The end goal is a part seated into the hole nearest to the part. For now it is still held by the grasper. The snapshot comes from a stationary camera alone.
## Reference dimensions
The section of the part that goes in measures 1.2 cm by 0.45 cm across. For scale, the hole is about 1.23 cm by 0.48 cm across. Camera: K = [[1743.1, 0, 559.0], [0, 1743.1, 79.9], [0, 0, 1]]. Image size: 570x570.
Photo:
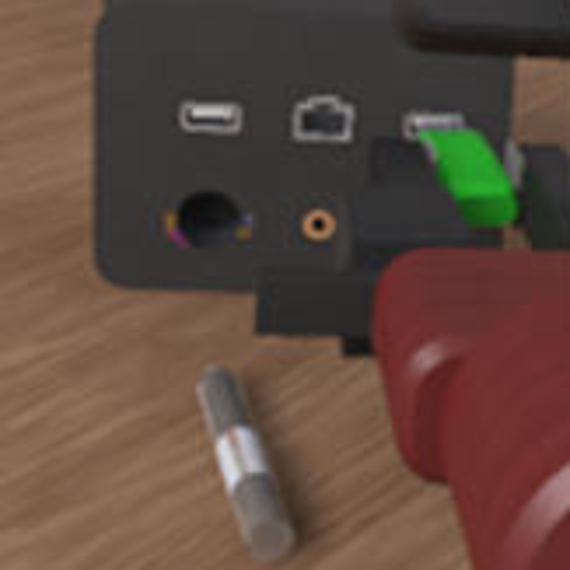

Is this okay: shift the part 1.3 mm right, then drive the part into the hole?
No. That move goes the wrong way. Swing the part's back end 10 degrees left, pivoting on its tip. Move the part 1.3 mm left. Then slide it straight in.
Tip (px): [439, 131]
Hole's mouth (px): [433, 127]
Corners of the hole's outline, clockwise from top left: [410, 117], [458, 119], [457, 137], [409, 135]
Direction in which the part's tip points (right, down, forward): [-0.27, -0.31, 0.91]
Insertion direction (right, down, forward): [-0.10, -0.30, 0.95]
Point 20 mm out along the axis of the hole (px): [436, 154]
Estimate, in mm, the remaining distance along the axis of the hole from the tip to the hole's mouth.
Can't tell exactly from this far: roughly 0 to 29 mm. A closer look would help.
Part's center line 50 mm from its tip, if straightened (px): [446, 204]
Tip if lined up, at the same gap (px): [434, 131]
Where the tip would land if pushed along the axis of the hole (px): [438, 127]
